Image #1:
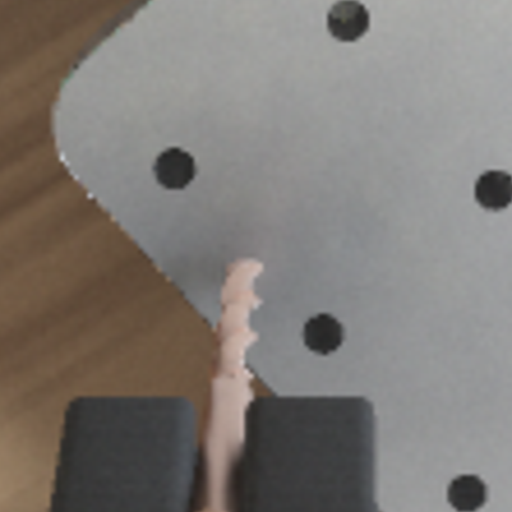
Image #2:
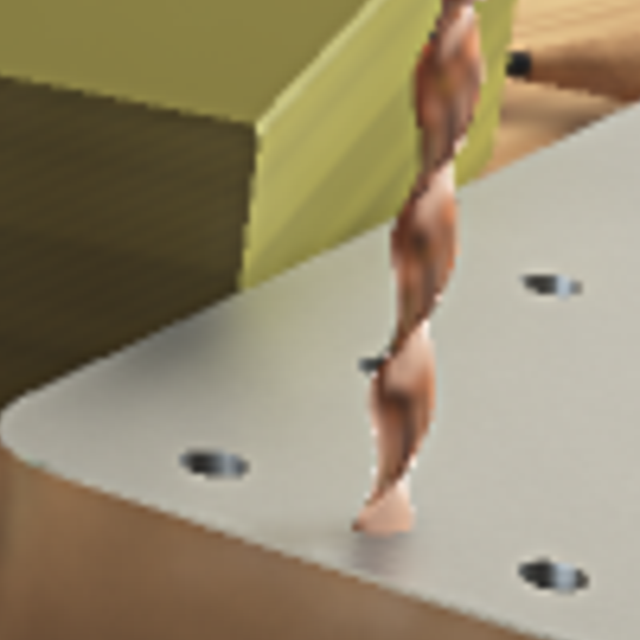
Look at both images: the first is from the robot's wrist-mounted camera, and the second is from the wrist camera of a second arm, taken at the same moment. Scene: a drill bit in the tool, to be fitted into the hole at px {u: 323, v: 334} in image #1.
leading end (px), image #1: (244, 268)
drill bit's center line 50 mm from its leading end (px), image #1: (218, 477)
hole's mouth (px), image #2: (553, 576)
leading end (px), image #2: (382, 526)
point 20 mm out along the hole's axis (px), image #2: (607, 248)
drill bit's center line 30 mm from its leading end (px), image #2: (452, 44)
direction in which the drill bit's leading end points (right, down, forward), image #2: [-0.09, 0.89, 0.45]
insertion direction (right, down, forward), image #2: [-0.10, 0.92, 0.38]
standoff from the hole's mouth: 0.2 mm
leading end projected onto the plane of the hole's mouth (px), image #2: (382, 530)
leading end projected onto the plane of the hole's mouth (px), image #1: (244, 268)

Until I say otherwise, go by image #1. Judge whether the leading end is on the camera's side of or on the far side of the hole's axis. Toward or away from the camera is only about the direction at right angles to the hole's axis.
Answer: camera's side

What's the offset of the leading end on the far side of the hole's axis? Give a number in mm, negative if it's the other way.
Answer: -7.2

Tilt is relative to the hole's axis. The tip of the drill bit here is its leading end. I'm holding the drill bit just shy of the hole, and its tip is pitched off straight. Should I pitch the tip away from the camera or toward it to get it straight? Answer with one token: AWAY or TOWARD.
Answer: AWAY

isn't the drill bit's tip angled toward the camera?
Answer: yes

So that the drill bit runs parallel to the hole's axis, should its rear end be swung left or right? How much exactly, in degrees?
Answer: right, 2.1 degrees

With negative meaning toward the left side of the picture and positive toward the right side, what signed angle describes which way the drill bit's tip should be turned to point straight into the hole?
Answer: -2.1°
